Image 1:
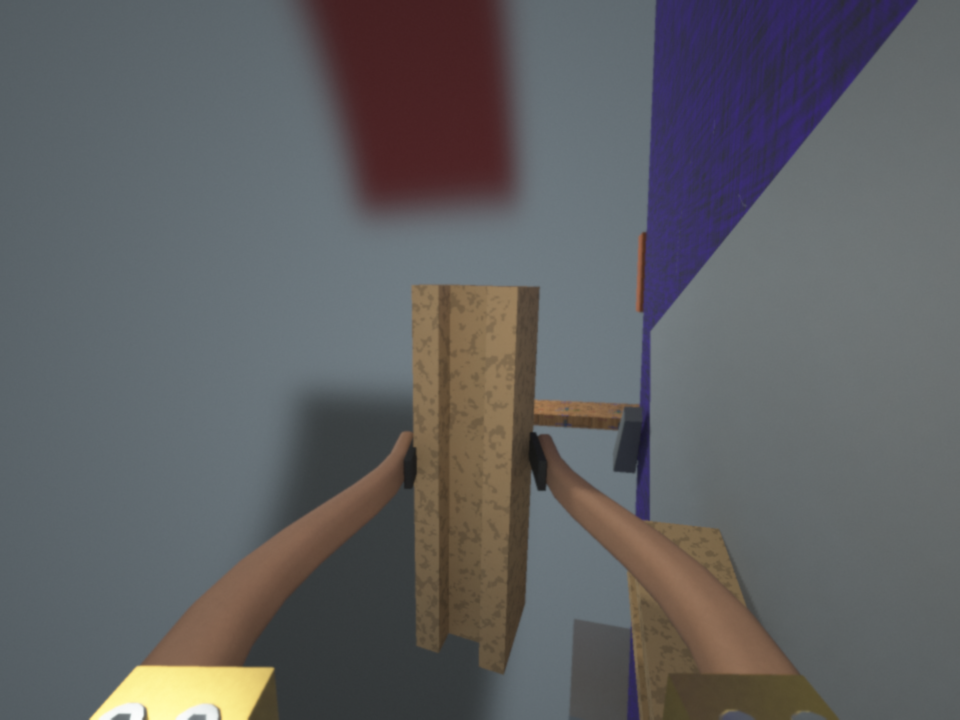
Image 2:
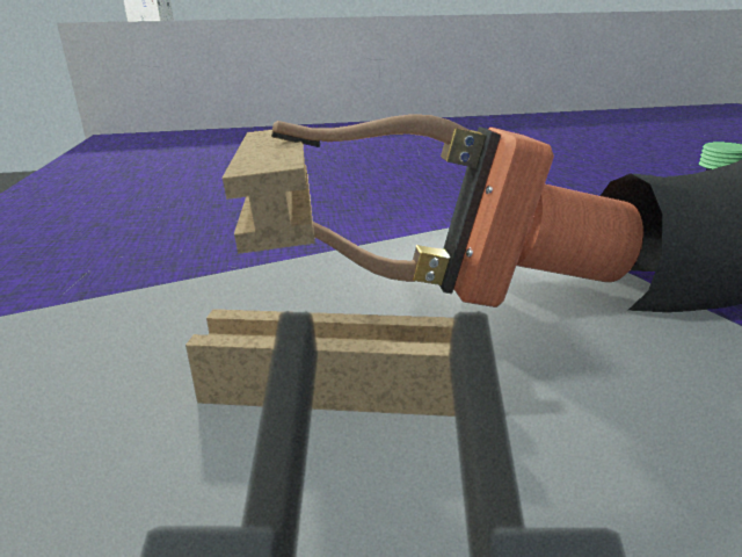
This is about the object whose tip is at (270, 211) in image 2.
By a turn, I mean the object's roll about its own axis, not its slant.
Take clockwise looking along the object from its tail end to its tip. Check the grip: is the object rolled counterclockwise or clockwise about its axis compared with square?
clockwise
